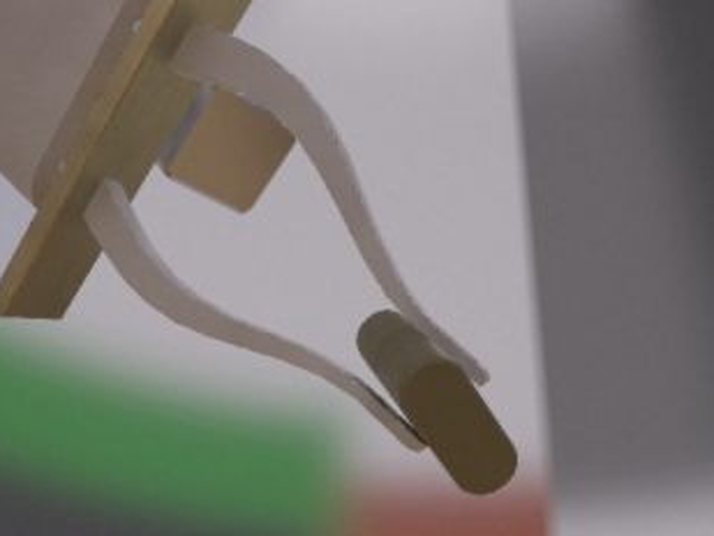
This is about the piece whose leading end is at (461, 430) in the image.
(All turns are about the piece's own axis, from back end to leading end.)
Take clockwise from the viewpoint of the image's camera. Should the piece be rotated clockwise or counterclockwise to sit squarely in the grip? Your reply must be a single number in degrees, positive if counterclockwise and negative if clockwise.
17
